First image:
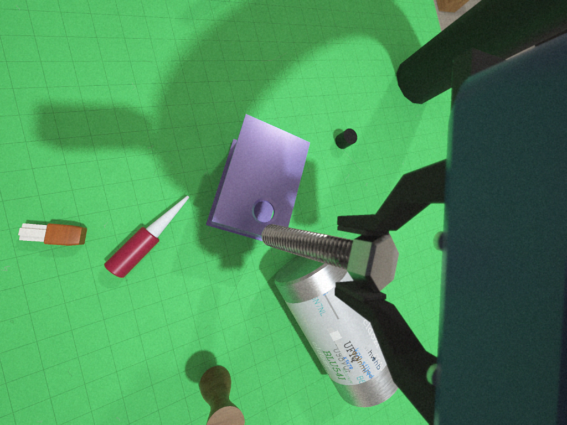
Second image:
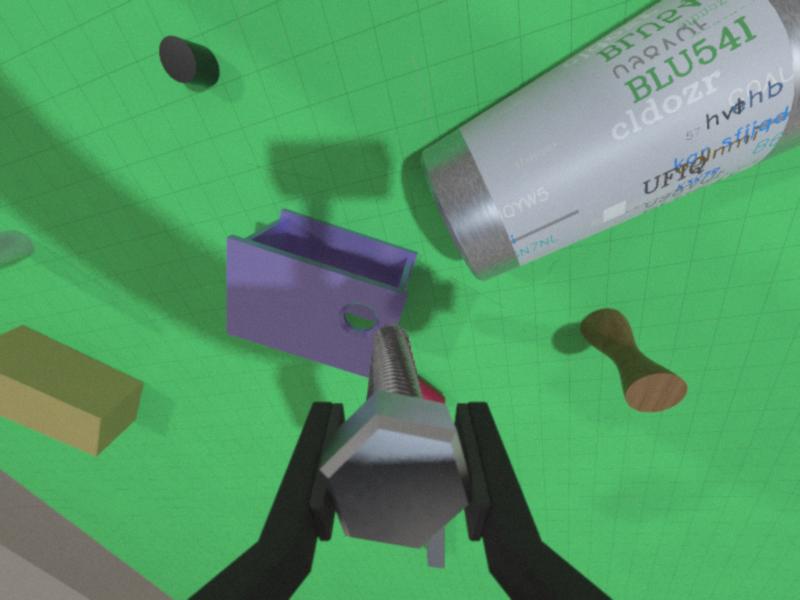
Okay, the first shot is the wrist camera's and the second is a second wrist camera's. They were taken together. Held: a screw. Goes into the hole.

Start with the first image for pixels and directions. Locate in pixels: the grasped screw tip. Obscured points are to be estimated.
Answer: (270, 234)

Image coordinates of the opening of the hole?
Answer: (265, 211)

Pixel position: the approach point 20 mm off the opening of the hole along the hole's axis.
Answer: (273, 208)

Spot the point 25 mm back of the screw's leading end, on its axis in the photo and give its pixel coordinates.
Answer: (294, 240)

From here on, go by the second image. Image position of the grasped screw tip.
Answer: (391, 340)

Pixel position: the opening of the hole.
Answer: (358, 320)

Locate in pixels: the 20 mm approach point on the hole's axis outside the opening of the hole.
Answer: (347, 345)

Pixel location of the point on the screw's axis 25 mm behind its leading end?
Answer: (392, 361)

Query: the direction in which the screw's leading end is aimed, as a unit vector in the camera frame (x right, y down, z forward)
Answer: [-0.04, -0.18, 0.98]

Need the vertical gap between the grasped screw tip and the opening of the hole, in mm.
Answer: 13.3

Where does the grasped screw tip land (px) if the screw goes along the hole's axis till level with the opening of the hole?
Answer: (395, 324)

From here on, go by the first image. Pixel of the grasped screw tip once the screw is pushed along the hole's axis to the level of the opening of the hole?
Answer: (264, 235)

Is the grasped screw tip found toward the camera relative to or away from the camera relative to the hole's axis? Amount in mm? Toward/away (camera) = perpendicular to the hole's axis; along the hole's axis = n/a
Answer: 4.0 mm toward

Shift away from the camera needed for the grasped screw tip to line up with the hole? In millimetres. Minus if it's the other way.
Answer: 4.0

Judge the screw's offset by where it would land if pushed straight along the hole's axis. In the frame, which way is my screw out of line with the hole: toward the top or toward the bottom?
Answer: bottom

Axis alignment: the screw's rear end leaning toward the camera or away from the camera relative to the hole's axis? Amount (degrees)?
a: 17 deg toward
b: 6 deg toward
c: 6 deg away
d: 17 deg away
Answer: d

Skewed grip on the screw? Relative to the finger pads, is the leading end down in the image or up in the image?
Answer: up

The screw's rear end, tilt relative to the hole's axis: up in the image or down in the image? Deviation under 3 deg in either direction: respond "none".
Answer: down

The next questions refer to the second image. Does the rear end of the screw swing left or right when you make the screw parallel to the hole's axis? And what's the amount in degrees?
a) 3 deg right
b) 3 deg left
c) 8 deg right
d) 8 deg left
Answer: b

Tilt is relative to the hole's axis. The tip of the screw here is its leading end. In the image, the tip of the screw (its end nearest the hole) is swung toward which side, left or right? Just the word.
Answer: left

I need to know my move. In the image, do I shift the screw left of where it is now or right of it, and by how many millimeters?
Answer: Left of it, 17.5 mm

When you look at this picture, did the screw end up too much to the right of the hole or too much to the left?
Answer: right
